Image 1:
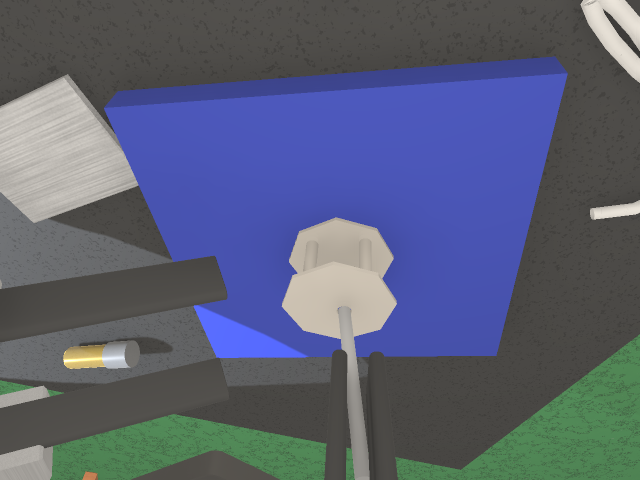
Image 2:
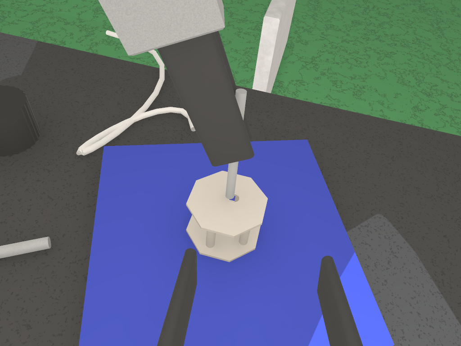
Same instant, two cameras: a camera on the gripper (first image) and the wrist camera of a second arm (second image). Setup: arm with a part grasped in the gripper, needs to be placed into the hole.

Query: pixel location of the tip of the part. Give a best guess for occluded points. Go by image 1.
(344, 310)
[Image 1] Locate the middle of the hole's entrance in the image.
(344, 311)
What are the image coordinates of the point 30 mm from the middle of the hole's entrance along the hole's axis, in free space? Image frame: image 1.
(341, 380)
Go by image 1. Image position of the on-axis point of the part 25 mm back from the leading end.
(350, 367)
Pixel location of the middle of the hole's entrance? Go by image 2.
(234, 197)
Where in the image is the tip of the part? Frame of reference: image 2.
(229, 195)
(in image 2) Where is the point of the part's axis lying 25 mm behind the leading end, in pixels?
(233, 159)
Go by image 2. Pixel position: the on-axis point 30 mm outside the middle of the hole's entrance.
(240, 158)
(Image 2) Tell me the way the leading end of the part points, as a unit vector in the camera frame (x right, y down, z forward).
[-0.08, 0.76, 0.65]
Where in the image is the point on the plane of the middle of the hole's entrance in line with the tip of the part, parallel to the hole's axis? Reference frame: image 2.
(229, 197)
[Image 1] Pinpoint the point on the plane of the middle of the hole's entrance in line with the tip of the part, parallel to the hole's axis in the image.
(344, 307)
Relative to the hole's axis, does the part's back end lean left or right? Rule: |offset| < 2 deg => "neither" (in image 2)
neither
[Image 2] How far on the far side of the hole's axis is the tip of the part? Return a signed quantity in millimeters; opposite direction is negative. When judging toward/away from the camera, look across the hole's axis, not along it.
-0.4
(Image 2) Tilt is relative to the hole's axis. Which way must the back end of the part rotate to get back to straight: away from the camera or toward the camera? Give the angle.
Toward the camera, 6°
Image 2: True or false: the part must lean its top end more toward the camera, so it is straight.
True
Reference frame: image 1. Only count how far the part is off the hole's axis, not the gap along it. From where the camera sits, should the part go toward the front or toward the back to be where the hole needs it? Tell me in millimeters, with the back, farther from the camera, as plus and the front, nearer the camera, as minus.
+2.4 mm
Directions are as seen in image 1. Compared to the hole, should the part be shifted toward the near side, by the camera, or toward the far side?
Toward the far side, 2.4 mm.
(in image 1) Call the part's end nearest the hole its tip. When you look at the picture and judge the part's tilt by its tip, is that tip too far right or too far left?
The tip is too far left.
